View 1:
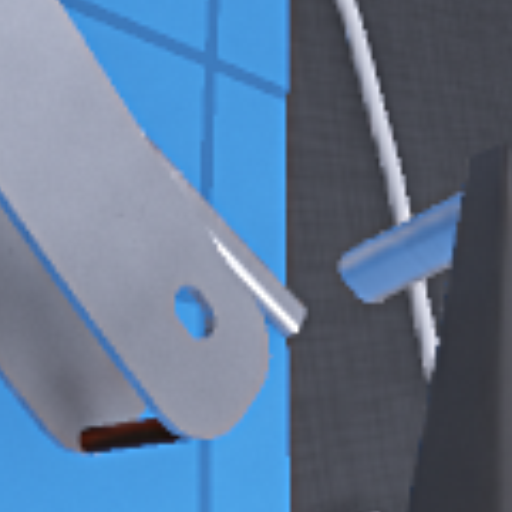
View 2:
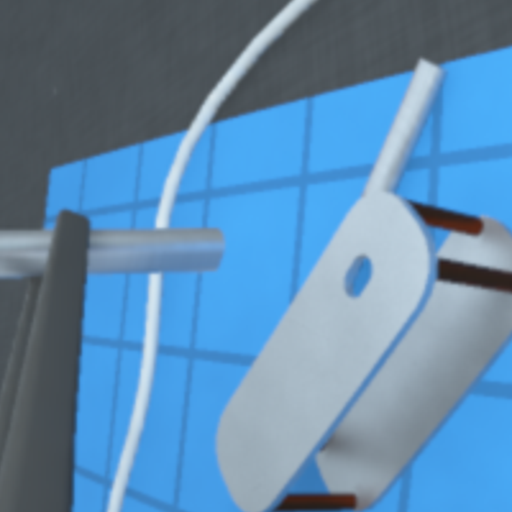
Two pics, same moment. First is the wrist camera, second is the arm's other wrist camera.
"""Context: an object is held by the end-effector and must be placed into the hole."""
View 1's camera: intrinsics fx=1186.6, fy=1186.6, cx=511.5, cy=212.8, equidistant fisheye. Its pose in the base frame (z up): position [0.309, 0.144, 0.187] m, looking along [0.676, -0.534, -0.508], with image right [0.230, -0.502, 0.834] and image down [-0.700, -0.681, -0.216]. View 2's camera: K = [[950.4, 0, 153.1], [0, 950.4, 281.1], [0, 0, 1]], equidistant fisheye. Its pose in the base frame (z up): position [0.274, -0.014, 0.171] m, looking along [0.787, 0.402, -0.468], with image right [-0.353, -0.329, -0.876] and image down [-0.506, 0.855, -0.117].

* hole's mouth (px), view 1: (195, 312)
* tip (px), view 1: (360, 277)
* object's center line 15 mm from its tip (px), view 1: (427, 244)
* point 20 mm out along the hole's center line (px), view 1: (276, 292)
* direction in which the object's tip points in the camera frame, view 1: [-0.73, 0.36, 0.58]
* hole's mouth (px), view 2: (357, 276)
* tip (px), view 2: (216, 249)
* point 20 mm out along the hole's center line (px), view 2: (285, 264)
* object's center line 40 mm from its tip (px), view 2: (17, 253)
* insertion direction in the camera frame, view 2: [0.88, 0.12, 0.47]
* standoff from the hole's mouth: 37.5 mm
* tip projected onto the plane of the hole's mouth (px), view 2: (360, 273)
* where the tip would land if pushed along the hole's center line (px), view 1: (198, 316)
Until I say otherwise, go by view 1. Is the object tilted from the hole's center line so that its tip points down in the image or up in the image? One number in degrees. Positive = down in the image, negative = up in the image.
9
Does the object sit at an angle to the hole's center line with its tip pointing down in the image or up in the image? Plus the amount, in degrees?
down, 9°
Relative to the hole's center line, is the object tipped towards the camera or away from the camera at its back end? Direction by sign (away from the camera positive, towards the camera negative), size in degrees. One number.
-6
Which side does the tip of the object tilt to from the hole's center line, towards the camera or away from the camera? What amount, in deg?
away, 6°
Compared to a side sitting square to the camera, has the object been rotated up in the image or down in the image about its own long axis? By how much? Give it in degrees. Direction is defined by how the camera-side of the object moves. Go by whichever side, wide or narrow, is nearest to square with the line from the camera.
down, 23°
